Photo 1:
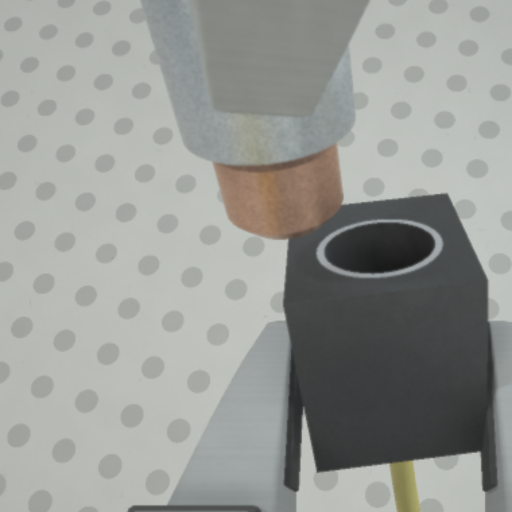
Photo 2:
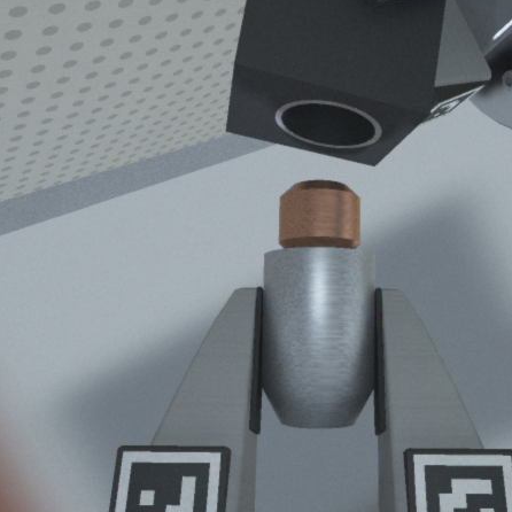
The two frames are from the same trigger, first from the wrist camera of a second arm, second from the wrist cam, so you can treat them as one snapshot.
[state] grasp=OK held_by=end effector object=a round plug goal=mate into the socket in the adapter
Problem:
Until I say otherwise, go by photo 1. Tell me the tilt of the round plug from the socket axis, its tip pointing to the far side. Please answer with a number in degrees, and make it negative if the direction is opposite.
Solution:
8
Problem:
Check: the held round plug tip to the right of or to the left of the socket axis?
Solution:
left
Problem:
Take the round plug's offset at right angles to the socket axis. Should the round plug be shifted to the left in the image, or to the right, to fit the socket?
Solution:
It should be shifted to the right.
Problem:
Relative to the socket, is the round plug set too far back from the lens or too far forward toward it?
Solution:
Too far forward toward the lens, 2.2 mm.
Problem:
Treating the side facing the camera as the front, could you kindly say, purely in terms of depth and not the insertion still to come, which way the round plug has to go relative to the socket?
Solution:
Toward the back
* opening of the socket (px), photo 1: (379, 246)
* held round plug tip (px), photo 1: (288, 216)
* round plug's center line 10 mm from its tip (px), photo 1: (275, 152)
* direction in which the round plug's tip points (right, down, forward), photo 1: [0.06, 0.74, 0.67]
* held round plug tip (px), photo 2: (320, 188)
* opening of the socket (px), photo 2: (328, 126)
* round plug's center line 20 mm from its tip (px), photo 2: (319, 286)
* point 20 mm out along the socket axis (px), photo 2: (310, 233)
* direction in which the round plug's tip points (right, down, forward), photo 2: [0.01, -0.99, 0.12]
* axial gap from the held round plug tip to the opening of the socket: 7.6 mm
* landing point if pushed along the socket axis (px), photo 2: (325, 152)
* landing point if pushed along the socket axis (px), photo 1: (296, 263)
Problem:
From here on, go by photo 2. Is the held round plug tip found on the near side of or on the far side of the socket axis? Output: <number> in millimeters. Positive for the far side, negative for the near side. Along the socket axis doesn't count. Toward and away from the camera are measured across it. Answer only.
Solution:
13.0
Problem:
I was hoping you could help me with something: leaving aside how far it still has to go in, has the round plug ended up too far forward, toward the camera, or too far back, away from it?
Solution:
back
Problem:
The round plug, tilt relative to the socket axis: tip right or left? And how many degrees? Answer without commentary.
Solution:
left, 8°
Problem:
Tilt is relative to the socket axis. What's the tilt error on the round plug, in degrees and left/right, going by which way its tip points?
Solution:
8° left
